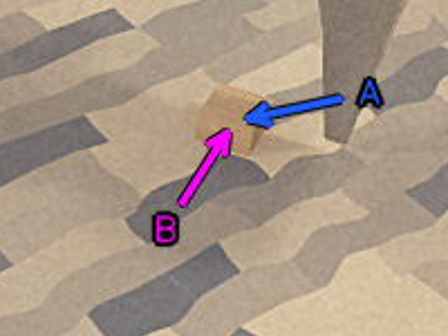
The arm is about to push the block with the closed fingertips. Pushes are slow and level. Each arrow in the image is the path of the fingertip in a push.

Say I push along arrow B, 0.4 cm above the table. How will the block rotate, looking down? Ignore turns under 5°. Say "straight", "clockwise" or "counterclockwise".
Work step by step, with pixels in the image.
The push goes from (181, 203) to (226, 133).
In the image, it goes mostly up.
The center of mass is at (233, 119).
The push's line passes through the center of mass.
Pushing up, through the center of mass, slides it with almost no turn.
Answer: straight
